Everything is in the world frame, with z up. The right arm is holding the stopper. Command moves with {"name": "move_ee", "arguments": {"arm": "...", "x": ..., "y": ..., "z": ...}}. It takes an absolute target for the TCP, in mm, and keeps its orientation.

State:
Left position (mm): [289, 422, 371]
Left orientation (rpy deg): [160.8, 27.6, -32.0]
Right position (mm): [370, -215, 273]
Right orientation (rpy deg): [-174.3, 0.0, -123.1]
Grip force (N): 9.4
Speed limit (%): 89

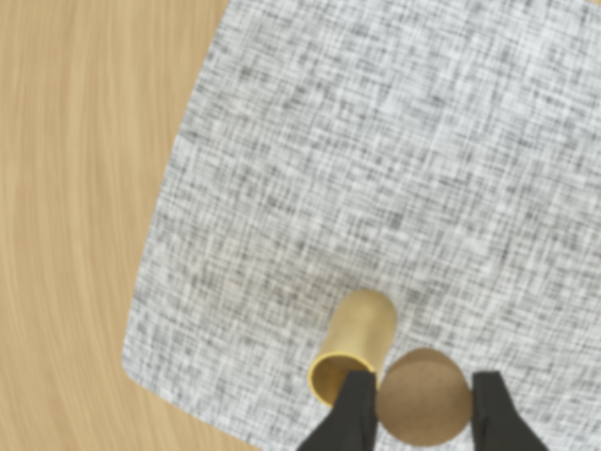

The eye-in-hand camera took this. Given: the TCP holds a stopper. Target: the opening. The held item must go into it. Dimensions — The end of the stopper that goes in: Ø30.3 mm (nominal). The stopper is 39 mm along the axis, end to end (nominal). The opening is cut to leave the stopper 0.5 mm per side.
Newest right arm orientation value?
[-174.3, 0.0, -123.1]
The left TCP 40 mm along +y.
{"name": "move_ee", "arguments": {"arm": "left", "x": 289, "y": 462, "z": 371}}
